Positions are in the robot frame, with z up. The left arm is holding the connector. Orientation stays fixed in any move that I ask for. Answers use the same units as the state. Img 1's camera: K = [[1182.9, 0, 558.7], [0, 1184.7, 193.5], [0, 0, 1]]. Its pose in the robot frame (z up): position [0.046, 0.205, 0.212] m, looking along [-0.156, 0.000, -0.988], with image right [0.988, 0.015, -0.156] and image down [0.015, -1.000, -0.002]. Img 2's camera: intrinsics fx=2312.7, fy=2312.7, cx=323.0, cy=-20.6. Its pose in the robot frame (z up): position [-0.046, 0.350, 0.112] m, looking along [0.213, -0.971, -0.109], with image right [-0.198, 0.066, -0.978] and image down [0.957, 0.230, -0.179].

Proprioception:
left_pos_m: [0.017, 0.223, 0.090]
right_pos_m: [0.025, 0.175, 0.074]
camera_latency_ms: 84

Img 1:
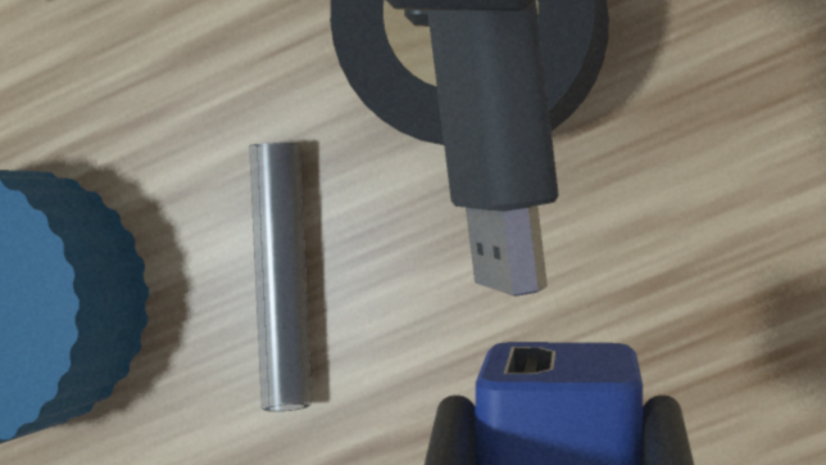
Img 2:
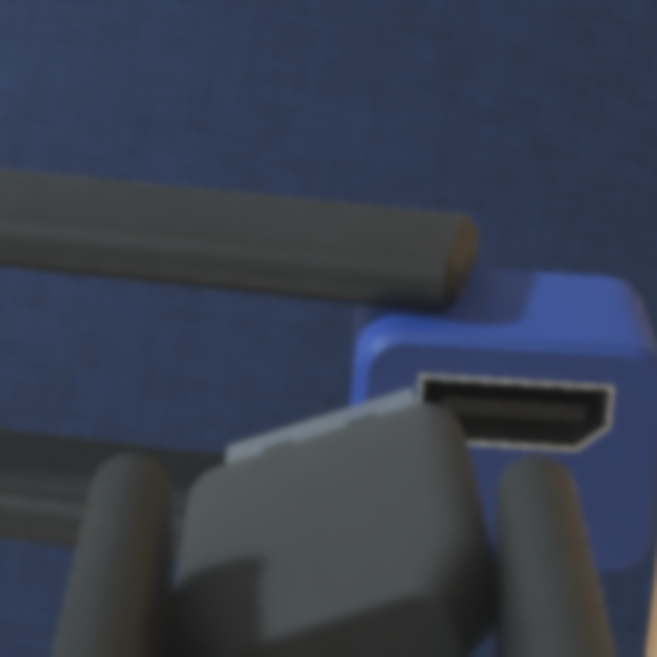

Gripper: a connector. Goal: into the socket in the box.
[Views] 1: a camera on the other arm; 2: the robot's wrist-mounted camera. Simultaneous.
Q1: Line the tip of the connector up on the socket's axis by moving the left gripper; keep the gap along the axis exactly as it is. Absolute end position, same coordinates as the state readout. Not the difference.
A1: [0.016, 0.224, 0.076]
